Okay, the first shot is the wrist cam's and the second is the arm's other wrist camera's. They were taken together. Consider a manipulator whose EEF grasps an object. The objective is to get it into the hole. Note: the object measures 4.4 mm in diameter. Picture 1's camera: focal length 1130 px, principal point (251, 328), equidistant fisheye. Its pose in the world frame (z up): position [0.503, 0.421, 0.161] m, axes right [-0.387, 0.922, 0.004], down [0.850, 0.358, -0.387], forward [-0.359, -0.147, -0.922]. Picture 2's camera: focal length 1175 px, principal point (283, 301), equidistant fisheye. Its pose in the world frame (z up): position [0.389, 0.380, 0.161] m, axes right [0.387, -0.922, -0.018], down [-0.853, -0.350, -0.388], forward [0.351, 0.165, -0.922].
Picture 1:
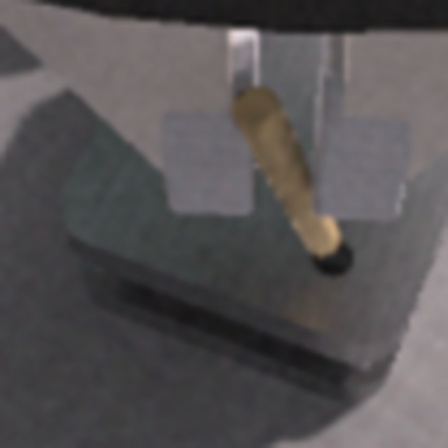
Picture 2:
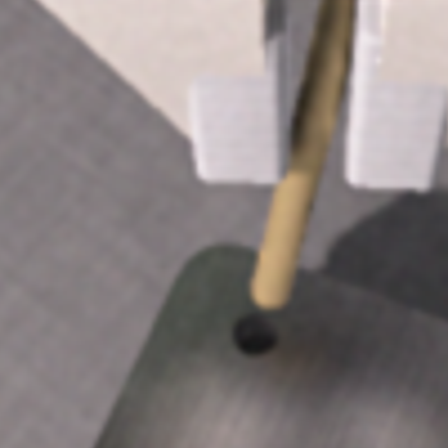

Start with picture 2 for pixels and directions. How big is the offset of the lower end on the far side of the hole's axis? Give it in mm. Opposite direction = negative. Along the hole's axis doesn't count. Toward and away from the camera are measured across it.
1
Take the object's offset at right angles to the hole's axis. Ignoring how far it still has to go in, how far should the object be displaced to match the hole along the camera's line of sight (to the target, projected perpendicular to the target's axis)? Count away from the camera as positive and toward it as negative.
-1 mm
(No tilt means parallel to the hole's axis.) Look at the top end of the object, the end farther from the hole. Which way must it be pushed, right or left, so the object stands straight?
Left
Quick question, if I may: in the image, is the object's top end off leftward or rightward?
It is off 11° rightward.
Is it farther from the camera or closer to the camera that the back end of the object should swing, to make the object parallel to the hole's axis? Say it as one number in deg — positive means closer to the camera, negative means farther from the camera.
13
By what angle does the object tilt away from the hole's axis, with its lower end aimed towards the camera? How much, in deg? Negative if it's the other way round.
13
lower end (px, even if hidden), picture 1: (322, 239)
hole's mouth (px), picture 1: (333, 257)
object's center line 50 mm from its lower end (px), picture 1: (256, 110)
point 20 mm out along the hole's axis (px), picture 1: (344, 184)
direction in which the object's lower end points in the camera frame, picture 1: [0.17, 0.15, 0.97]
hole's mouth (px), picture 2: (255, 334)
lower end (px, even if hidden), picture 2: (269, 295)
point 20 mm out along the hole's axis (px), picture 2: (248, 269)
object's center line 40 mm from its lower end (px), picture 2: (334, 41)
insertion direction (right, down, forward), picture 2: [0.02, 0.39, 0.92]
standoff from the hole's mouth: 9 mm
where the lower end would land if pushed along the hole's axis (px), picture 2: (271, 322)
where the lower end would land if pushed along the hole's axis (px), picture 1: (318, 268)
